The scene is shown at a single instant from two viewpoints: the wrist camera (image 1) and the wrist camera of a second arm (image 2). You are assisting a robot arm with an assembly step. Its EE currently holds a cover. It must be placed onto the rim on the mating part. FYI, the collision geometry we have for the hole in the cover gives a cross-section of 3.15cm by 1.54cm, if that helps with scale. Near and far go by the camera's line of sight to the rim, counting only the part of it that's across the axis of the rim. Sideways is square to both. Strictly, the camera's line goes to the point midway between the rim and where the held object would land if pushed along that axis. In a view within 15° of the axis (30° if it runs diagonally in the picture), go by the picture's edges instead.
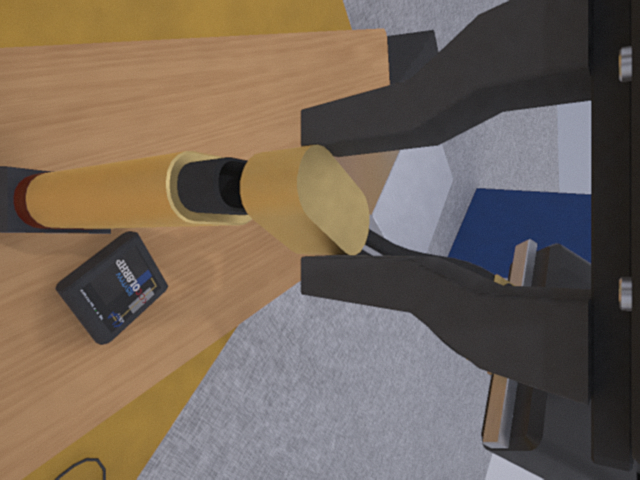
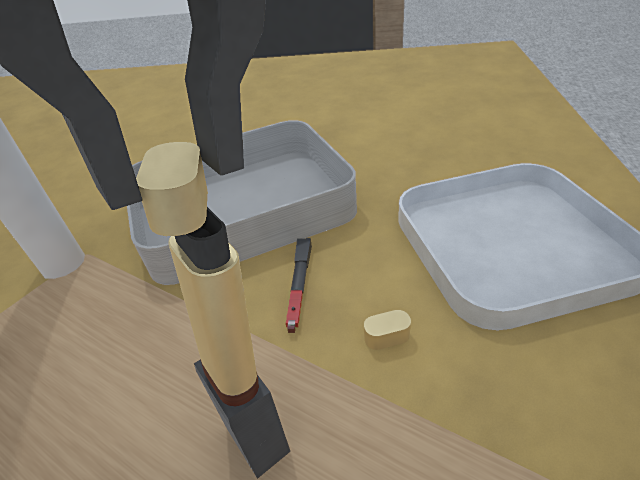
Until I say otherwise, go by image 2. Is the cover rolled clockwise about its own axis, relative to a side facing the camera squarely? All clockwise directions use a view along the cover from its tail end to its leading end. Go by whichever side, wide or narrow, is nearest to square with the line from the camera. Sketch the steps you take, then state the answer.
Across its leading end, its midline runs from [153, 210] to [207, 205]
Square to the camera, that would run from [153, 213] to [206, 202]
So it's rolled about 11° clockwise
=> Yes

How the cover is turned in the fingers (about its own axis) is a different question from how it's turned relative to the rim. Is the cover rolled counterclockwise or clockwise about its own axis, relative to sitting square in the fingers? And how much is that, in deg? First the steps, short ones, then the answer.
Across its leading end, its midline runs from [153, 210] to [207, 205]
Square in the fingers, that would run from [155, 216] to [204, 199]
So it's rolled about 27° clockwise
=> Clockwise, 27°

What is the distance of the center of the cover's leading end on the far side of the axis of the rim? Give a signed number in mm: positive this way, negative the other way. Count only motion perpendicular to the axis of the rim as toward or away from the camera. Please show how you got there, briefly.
Image 2: leading end at [180, 207], rim at [196, 218]
Image 1: leading end at [282, 206], rim at [254, 187]
Let g be the gap along the axis, d the offset away from image 2's camera, and s the offset to the right in image 2
s ≈ -4.4 mm
In image 2 it looks 4.7 mm out along the axis: 0.85 g + 0.53 d + 0.01 s = 4.7
In image 1 it looks 7.0 mm out along the axis: 0.75 g - 0.6 d + 0.28 s = 7.0
Solving: g = 7.9 mm, d = -3.8 mm
=> -3.8

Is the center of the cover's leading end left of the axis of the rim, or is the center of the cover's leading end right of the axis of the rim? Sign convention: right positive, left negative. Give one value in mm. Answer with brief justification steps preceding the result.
Leading end at [180, 207], rim at [196, 218]
Gap along the axis ≈ 8.0 mm
Pushed straight on, it lands at [185, 226]
Its miss has a component of 12.5 px left
Scale that way ≈ 2.85 px/mm
Offset = 12.5 / 2.85 = 4.4 mm
=> -4.4

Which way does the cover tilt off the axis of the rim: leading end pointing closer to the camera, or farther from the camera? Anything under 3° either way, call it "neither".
neither

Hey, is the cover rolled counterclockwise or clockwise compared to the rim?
Clockwise

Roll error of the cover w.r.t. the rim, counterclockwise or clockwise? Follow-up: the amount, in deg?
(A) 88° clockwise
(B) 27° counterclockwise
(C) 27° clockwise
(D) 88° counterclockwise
C

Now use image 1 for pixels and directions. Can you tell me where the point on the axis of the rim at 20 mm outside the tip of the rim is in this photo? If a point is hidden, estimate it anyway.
[315, 182]

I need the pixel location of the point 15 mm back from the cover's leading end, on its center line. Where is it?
[330, 203]

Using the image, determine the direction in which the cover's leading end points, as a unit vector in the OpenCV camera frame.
[-0.83, 0.00, 0.56]

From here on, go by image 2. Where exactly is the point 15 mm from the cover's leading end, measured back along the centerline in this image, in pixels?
[171, 169]

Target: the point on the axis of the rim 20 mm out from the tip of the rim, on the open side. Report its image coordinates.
[185, 170]

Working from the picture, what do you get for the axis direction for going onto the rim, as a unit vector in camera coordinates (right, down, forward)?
[0.00, 0.80, 0.60]

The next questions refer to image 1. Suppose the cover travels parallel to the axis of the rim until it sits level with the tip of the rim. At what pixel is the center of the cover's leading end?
[260, 207]

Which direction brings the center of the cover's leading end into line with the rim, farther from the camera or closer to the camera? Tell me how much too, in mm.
Closer, 1.7 mm

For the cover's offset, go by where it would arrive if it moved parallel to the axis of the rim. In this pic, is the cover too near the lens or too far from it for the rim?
Too far
